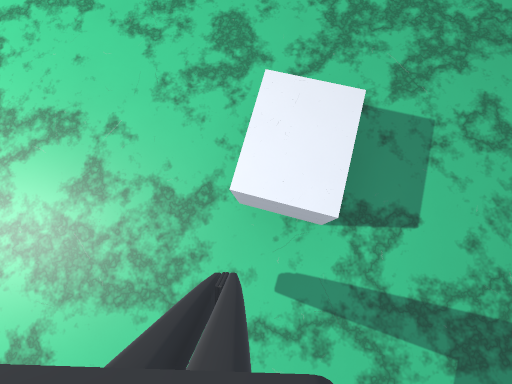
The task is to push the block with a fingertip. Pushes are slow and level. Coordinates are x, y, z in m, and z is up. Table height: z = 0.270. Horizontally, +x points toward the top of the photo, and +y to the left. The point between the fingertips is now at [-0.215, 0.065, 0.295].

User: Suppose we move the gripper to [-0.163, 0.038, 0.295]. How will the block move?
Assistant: It slides along with almost no turn.

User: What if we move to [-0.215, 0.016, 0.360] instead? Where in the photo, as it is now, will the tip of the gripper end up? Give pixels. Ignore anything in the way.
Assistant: [367, 315]

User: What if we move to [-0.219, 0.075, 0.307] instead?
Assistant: [201, 294]

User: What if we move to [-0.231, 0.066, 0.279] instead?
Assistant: [228, 308]
